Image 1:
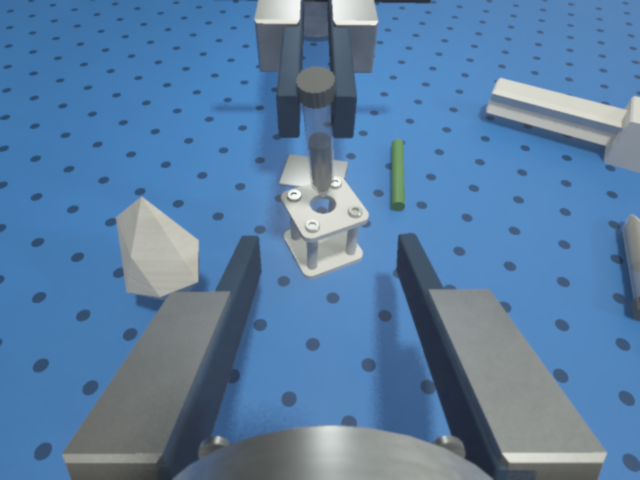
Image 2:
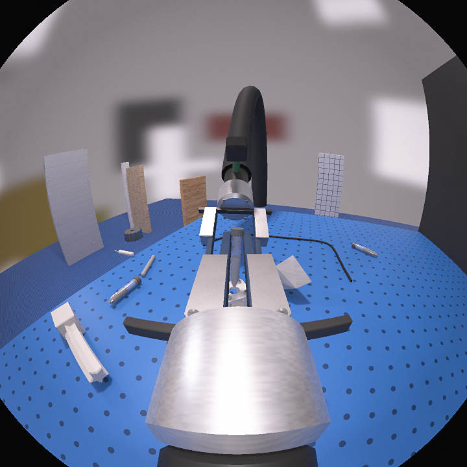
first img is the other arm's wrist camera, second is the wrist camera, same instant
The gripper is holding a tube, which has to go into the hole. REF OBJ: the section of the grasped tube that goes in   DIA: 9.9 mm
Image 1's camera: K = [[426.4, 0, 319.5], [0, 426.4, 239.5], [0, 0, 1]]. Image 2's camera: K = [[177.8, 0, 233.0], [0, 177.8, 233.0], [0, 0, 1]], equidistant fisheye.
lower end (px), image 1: [323, 194]
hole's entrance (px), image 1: [323, 204]
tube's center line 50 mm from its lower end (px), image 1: [317, 108]
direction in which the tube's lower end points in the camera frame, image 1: [0.05, 0.49, 0.87]
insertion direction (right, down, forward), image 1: [-0.02, 0.64, 0.77]
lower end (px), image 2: [234, 287]
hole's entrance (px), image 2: [234, 290]
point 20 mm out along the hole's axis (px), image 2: [233, 275]
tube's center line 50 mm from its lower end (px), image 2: [236, 241]
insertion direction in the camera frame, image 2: [0.02, 0.92, 0.38]
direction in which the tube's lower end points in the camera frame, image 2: [-0.05, 0.98, 0.21]
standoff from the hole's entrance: 4.6 mm
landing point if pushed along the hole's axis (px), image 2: [234, 290]
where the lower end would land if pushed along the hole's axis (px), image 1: [323, 202]
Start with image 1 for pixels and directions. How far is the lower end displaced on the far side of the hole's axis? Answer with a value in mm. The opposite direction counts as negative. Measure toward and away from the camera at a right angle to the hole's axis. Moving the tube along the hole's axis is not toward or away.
1.2
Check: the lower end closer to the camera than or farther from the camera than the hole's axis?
farther
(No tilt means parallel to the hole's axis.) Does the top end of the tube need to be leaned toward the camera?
No
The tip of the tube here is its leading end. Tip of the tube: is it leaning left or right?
Right.
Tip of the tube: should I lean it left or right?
Left.
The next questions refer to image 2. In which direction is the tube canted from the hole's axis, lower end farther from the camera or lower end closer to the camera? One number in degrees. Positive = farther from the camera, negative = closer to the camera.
-10
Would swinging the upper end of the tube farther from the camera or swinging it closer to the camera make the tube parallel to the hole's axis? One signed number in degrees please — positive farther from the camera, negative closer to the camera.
-10
